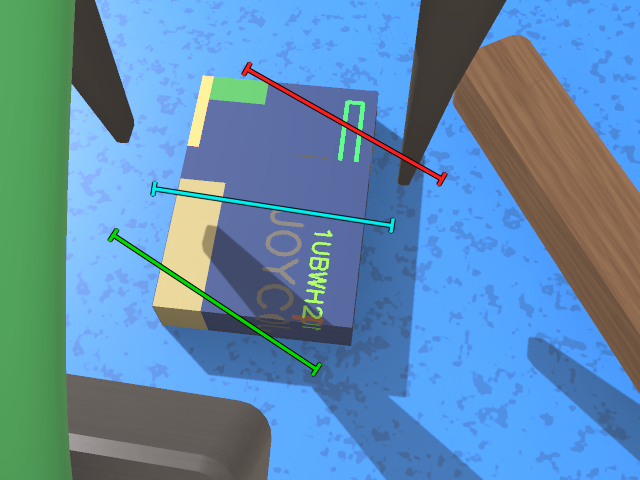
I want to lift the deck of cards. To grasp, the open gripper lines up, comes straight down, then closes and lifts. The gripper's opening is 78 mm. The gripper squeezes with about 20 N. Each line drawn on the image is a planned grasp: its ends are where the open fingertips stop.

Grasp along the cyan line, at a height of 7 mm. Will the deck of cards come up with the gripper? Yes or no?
Yes
